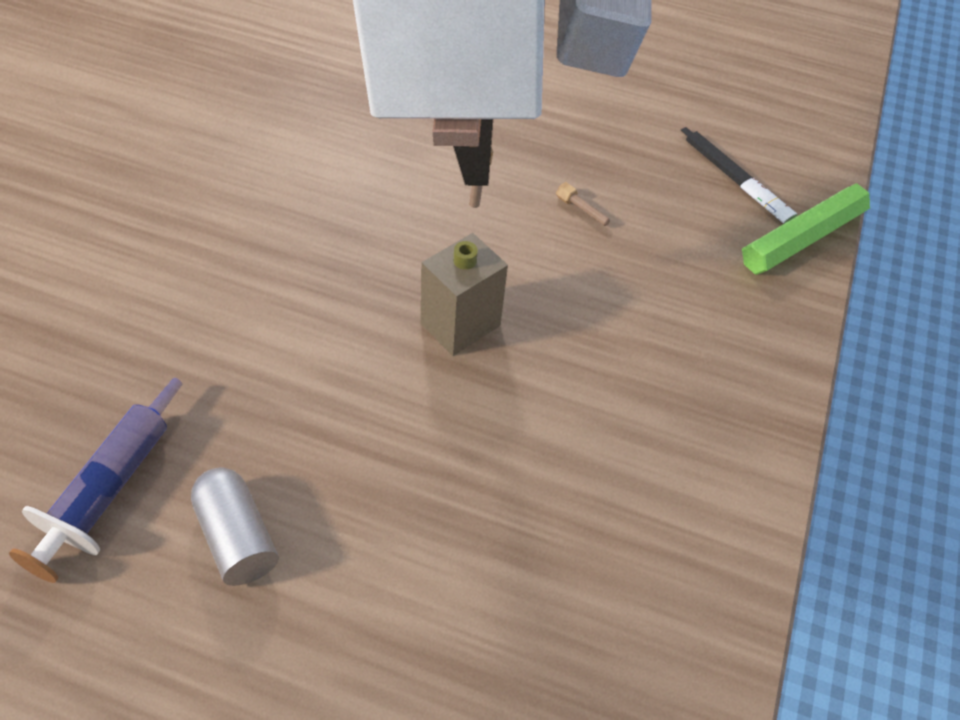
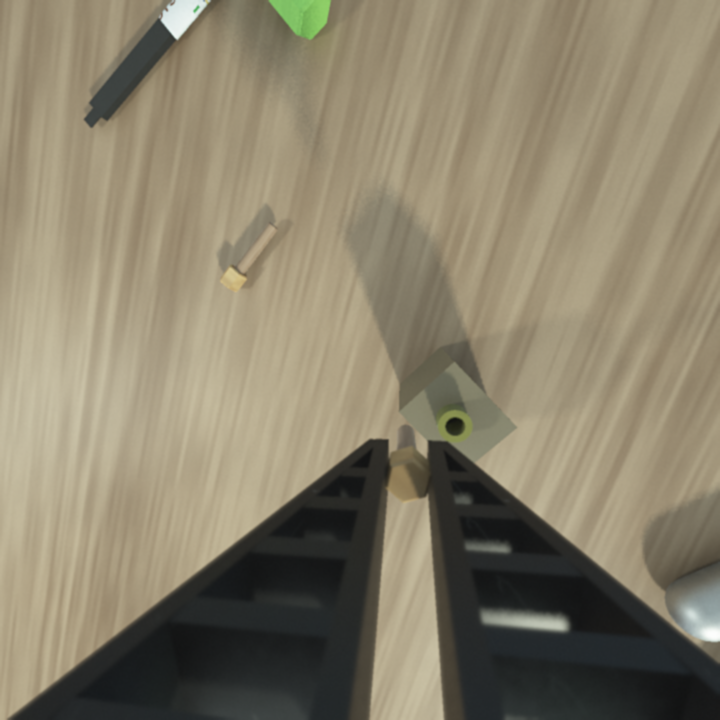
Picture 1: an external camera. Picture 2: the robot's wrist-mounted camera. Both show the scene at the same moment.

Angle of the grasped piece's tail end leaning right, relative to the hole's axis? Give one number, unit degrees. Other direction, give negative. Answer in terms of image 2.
1
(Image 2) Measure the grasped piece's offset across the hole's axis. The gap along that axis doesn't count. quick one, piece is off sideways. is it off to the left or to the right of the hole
to the left
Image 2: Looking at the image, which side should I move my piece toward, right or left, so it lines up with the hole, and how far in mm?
Right, 13.3 mm
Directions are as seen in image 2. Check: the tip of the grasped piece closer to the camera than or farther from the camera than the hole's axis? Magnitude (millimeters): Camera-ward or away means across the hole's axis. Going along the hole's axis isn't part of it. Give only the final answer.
5.2 mm closer
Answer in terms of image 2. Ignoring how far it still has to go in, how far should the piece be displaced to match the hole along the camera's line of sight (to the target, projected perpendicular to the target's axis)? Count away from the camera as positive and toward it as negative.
+5.2 mm
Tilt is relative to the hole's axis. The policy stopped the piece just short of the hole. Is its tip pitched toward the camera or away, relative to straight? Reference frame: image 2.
Its tip is pitched away from the camera.
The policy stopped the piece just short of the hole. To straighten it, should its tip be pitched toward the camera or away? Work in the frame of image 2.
Its tip should be pitched toward the camera.
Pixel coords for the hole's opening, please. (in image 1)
(465, 249)
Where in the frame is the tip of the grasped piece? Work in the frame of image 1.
(474, 204)
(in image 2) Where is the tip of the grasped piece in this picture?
(405, 432)
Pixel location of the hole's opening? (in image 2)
(455, 426)
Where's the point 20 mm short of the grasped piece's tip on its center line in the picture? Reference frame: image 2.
(407, 460)
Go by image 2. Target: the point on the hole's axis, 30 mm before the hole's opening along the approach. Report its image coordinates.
(475, 473)
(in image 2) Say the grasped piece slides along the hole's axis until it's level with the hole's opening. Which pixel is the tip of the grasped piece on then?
(405, 419)
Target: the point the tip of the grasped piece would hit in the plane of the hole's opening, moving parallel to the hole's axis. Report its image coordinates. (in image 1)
(472, 224)
